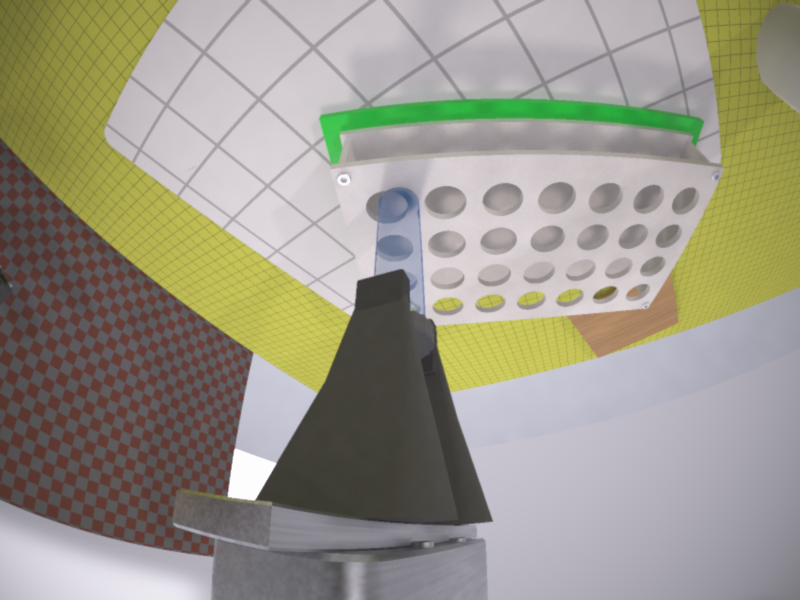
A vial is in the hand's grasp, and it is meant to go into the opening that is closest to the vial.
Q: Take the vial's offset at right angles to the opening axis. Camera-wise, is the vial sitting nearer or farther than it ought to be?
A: nearer
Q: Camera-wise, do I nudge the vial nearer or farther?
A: farther
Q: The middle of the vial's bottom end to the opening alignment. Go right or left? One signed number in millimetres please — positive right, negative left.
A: -5.7
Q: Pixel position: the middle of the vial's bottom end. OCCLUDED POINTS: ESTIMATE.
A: (399, 202)
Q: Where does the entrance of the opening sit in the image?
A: (386, 207)
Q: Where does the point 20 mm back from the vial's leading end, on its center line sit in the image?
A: (398, 230)
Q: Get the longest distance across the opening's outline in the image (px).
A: 42
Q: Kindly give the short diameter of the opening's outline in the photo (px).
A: 33
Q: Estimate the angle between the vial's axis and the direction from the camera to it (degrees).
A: 37.4
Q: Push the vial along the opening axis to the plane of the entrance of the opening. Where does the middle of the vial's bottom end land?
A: (399, 200)
